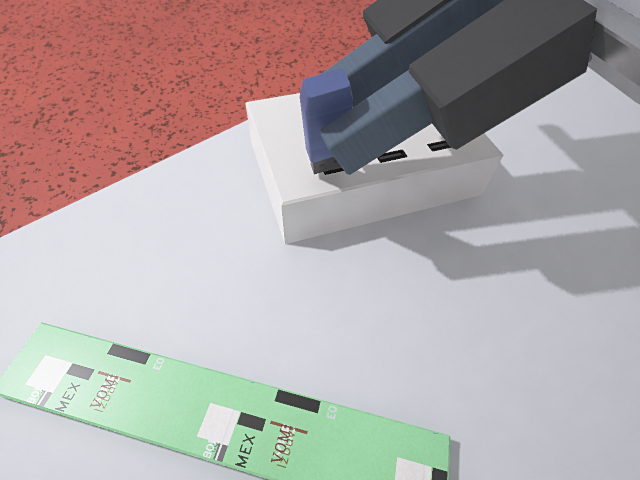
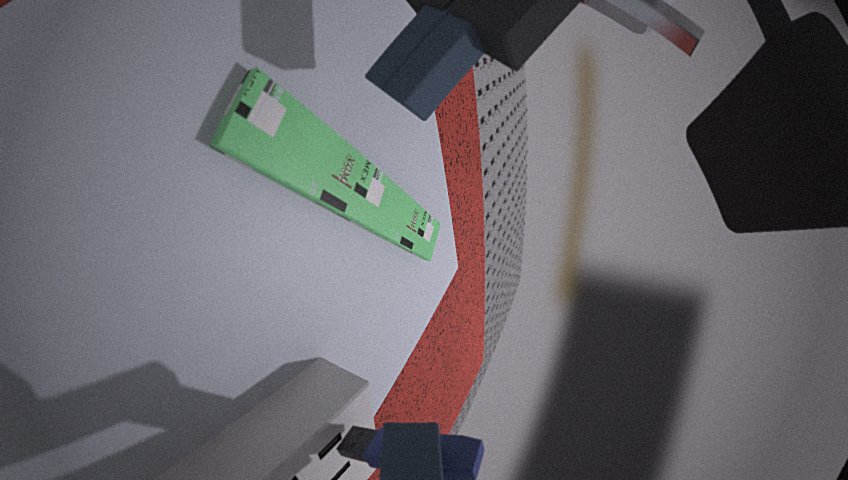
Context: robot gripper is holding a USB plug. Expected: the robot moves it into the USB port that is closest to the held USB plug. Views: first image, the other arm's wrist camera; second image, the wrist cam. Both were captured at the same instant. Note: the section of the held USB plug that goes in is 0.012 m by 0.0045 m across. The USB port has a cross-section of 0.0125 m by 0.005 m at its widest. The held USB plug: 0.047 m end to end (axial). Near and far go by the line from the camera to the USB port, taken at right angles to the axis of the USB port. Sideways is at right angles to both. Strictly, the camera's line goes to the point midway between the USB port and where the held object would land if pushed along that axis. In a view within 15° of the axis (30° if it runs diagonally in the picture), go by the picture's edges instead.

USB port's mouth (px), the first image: (337, 167)
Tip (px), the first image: (327, 165)
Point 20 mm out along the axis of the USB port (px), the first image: (341, 125)
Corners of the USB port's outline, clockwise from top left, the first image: (320, 166), (350, 160), (354, 168), (324, 175)
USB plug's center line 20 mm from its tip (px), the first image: (326, 137)
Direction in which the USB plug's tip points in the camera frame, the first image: [0.02, 0.27, 0.96]
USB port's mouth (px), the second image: (330, 446)
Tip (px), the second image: (346, 440)
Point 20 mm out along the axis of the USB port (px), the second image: (377, 474)
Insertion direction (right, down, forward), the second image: [-0.87, -0.17, 0.47]
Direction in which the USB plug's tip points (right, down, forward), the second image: [-0.89, 0.17, 0.42]
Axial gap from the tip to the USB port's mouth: 3.7 mm
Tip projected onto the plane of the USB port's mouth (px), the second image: (338, 435)
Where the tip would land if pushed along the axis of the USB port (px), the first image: (326, 172)
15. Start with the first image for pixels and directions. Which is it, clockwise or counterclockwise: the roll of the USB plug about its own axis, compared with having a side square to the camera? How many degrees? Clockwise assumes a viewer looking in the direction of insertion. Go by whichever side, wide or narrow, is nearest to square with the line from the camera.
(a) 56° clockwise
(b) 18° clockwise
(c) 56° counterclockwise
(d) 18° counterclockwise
d
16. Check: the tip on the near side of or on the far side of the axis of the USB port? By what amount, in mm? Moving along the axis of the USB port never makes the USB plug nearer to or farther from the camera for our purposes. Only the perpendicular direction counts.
3.0 mm to the near side
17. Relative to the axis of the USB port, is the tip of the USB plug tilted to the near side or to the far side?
Far side
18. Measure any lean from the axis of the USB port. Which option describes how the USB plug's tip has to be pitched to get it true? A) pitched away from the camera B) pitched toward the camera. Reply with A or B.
B
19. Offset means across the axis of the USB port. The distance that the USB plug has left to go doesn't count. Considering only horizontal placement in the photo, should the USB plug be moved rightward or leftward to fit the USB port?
It should be moved rightward.
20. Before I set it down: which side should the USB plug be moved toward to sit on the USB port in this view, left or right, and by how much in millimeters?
Right, 4.1 millimeters
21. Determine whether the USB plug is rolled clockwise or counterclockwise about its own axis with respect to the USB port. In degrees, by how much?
0°
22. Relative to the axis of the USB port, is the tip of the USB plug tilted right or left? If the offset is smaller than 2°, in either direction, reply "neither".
neither
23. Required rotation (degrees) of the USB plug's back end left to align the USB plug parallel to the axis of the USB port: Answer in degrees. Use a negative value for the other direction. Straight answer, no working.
-1
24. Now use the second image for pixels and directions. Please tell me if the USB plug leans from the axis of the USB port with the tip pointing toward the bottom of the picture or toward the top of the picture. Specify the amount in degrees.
14° down
